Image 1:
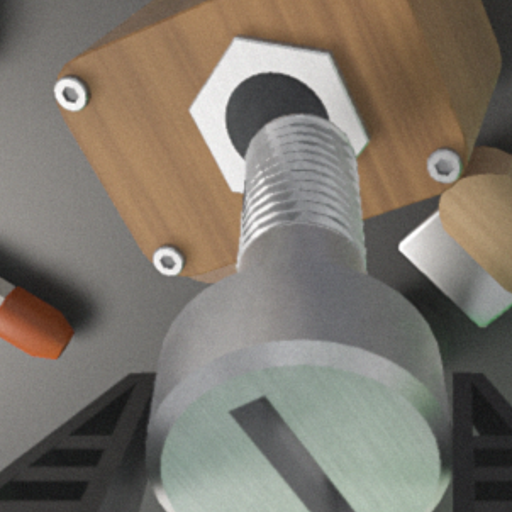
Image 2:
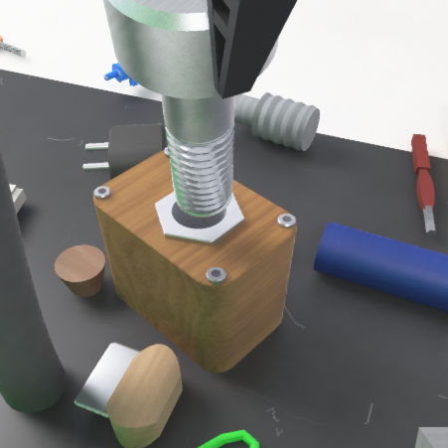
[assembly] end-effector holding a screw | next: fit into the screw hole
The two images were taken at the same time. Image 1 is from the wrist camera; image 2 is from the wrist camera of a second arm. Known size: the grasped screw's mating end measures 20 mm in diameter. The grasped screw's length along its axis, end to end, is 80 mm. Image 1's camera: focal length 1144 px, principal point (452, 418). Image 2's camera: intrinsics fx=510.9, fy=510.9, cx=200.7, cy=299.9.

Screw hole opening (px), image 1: (277, 126)
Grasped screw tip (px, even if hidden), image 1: (302, 163)
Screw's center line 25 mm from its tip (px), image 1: (302, 238)
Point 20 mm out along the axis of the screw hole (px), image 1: (246, 167)
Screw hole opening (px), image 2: (199, 209)
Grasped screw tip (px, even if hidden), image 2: (203, 194)
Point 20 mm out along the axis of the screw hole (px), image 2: (197, 165)
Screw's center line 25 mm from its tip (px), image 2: (200, 144)
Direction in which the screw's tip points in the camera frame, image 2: [0.03, 0.40, 0.92]
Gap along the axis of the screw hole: 13.9 mm
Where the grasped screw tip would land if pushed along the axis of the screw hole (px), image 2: (204, 224)
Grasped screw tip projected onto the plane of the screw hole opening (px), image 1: (320, 135)
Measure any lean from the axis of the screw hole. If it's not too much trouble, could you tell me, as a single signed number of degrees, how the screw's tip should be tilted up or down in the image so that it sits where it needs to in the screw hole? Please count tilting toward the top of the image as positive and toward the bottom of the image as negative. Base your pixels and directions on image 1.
-5.9°
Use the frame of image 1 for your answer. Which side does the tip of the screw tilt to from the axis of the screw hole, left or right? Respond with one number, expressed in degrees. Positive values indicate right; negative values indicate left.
-14.1
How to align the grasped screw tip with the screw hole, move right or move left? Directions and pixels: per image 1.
Left
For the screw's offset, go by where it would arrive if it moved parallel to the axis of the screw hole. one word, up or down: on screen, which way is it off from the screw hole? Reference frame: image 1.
down
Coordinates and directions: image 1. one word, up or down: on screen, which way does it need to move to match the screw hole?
up
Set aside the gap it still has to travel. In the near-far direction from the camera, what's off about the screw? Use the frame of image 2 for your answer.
It's too near the camera.
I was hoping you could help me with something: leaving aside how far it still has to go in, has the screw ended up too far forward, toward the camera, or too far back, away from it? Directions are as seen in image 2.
forward
